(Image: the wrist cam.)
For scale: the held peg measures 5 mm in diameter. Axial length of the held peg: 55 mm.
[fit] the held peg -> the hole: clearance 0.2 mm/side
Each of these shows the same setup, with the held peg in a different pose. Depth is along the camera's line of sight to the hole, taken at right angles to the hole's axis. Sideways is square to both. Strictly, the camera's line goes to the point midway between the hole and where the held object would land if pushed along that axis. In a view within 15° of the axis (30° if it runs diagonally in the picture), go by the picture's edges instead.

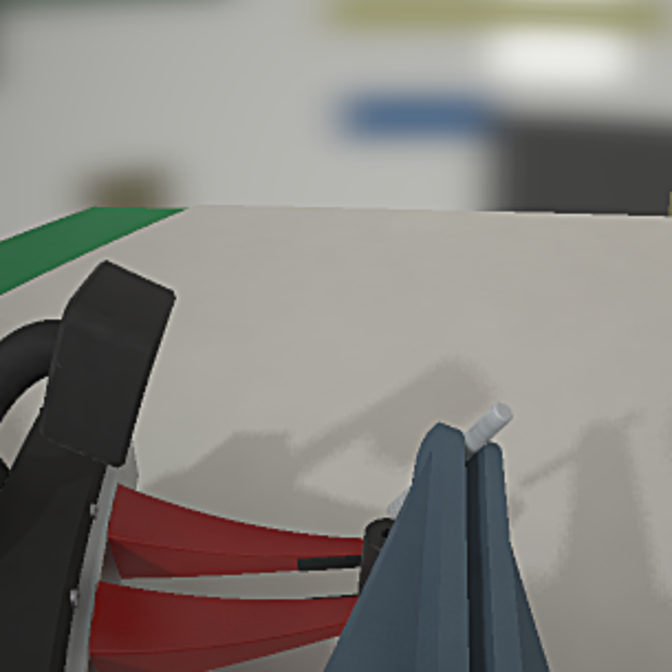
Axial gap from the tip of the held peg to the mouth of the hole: 7.5 mm

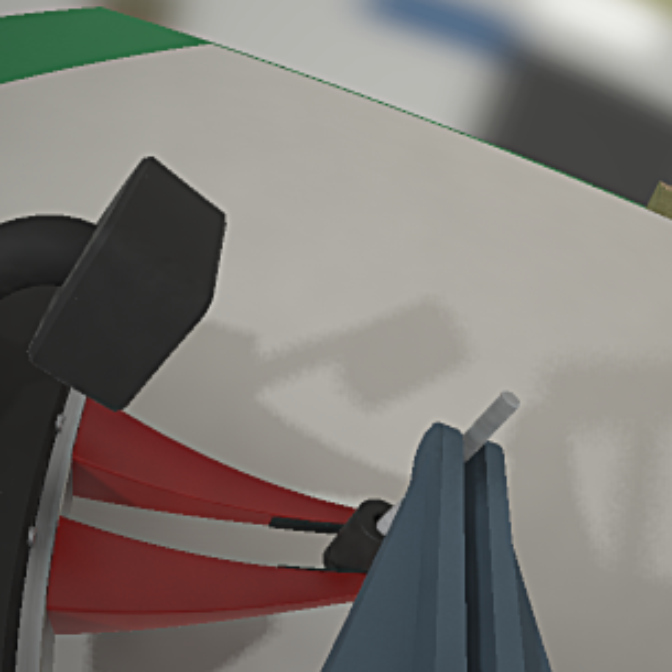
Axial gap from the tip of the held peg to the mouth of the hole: 0.7 mm

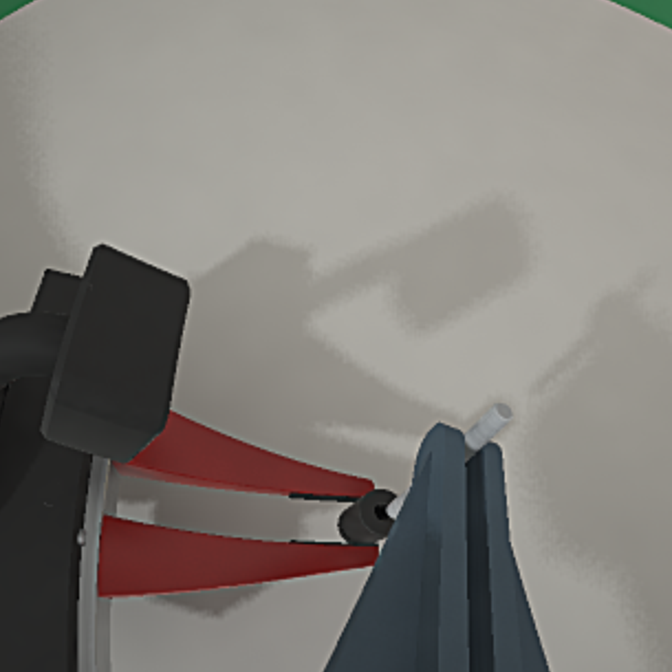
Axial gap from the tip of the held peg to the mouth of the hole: 11.1 mm

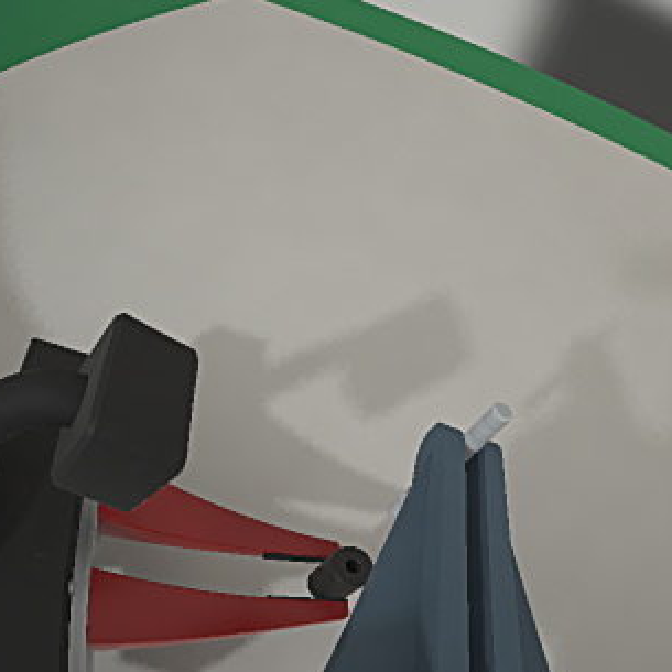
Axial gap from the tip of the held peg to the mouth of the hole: 37.3 mm

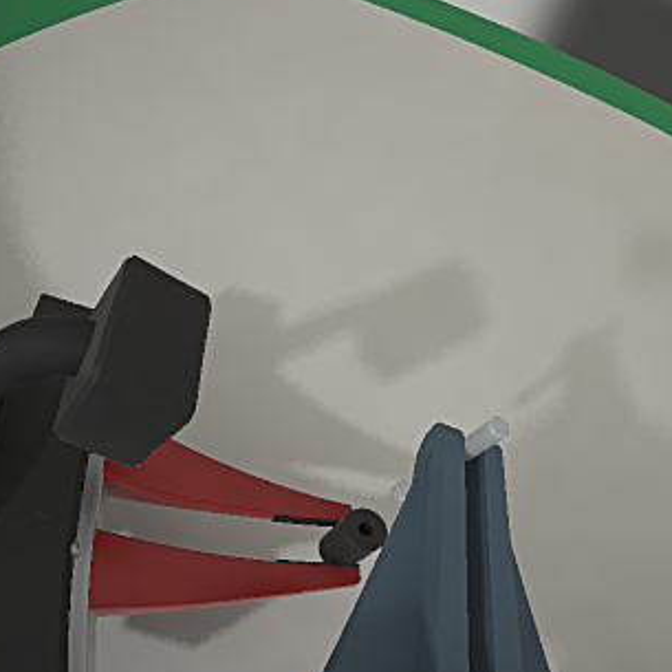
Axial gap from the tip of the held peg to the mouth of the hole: 23.7 mm

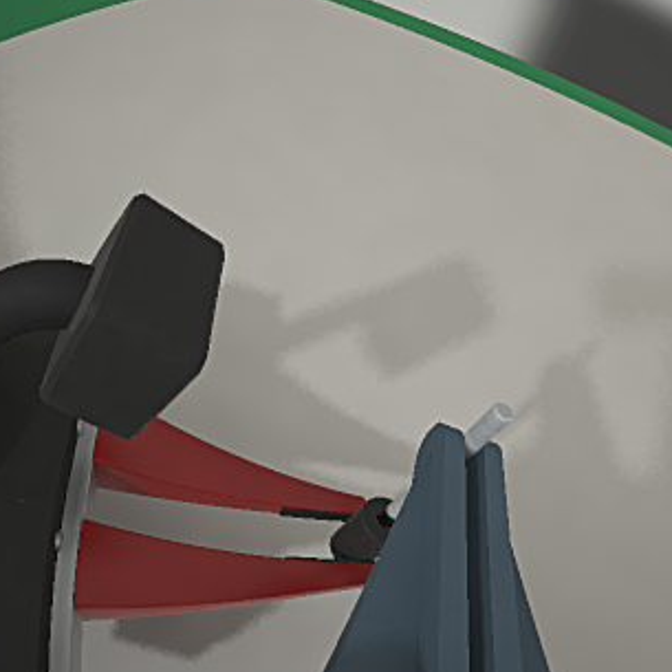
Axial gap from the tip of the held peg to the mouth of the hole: 5.8 mm

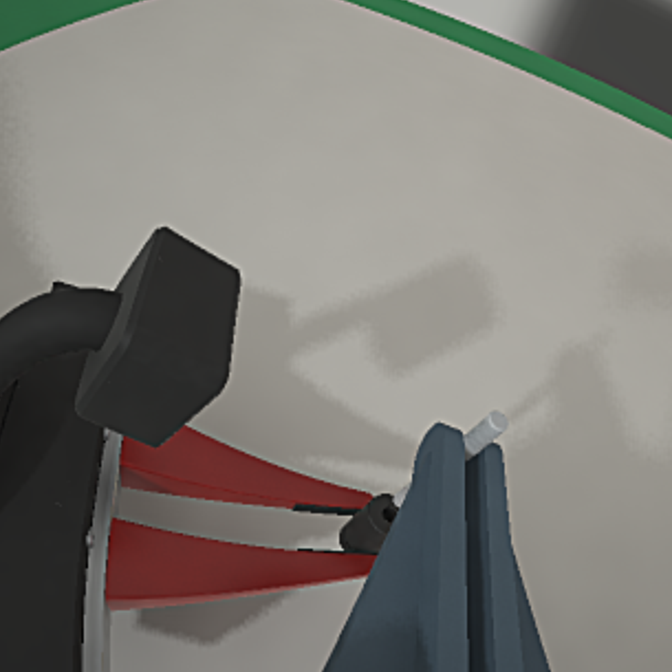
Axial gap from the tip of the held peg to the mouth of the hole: 15.6 mm

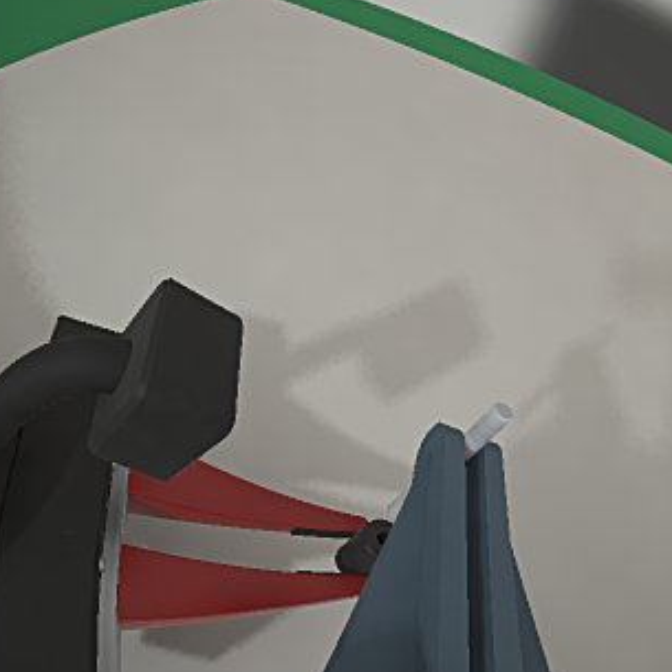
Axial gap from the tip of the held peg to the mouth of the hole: 29.5 mm
